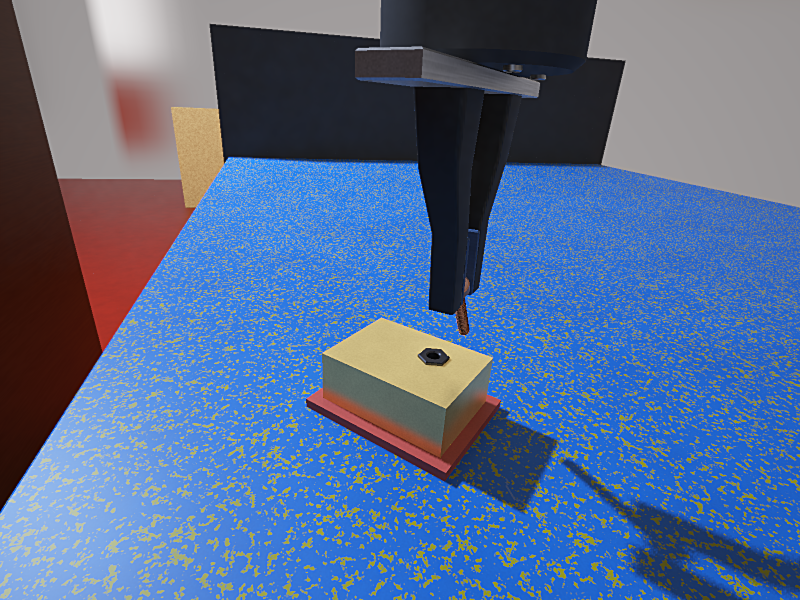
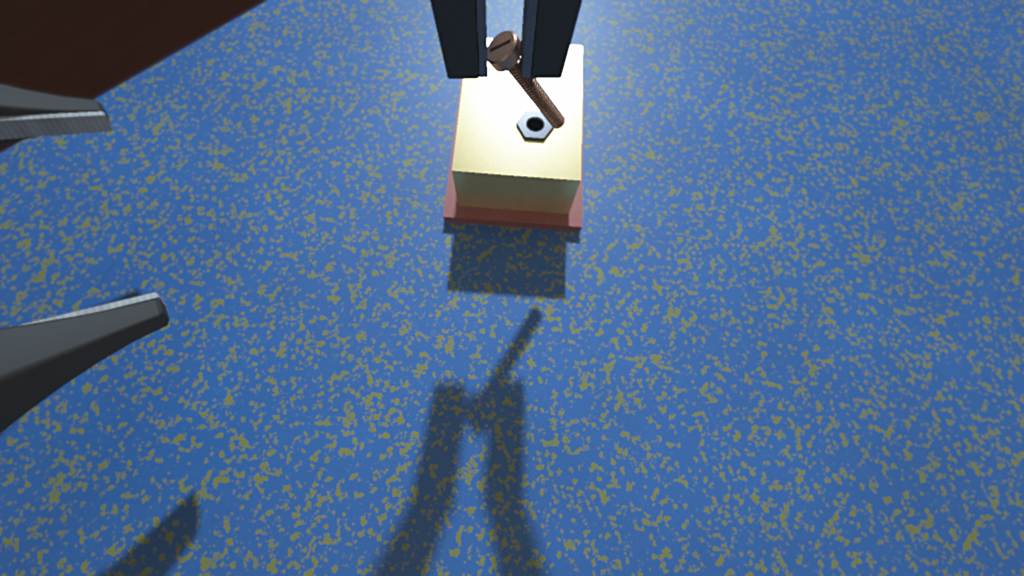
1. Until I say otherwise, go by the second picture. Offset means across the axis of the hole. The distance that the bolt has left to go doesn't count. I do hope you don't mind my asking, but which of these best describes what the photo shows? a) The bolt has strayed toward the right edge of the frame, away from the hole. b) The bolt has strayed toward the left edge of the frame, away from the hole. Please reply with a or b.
a
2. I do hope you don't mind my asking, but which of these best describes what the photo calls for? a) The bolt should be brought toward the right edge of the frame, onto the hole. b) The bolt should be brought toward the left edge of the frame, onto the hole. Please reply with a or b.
b
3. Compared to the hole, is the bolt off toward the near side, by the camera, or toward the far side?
Toward the near side, 9 mm.
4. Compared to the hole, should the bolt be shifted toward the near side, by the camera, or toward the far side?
Toward the far side, 9 mm.
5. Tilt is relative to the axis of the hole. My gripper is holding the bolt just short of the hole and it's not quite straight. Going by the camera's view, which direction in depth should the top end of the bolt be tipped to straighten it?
Away from the camera
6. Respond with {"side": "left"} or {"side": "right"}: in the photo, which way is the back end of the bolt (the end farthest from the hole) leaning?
{"side": "left"}
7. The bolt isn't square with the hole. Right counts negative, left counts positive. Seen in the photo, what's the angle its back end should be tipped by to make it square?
-33°
